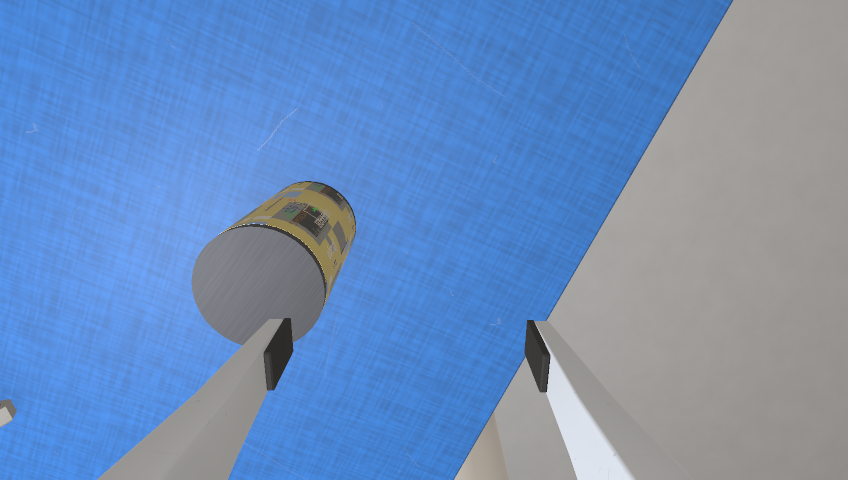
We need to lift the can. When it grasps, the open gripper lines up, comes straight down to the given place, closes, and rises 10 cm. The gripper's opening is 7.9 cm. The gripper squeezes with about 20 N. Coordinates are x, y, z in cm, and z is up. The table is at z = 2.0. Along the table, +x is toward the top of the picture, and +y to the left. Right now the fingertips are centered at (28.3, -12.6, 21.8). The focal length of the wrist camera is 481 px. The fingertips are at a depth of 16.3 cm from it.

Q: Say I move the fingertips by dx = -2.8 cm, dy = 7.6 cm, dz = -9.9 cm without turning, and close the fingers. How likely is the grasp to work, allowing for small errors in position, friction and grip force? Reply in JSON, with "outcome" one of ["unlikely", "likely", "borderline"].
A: {"outcome": "likely"}

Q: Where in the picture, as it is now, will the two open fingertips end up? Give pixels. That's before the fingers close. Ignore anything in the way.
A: (203, 293) and (347, 294)

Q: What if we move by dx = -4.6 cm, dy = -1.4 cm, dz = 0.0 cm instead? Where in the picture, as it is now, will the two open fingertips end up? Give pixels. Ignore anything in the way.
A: (342, 447) and (556, 448)

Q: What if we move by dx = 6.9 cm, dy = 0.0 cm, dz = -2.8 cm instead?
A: (297, 121) and (521, 123)

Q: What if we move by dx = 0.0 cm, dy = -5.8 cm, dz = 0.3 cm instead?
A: (465, 338) and (701, 339)

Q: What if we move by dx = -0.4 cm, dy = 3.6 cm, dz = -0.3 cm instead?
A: (192, 341) and (419, 343)

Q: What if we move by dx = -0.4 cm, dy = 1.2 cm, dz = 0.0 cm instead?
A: (257, 345) and (488, 347)

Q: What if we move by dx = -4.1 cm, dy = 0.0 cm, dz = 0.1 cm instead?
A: (301, 437) and (518, 438)

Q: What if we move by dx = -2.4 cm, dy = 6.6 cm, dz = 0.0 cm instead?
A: (109, 396) and (333, 397)

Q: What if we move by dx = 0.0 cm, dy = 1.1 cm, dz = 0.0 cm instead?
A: (260, 334) and (493, 336)
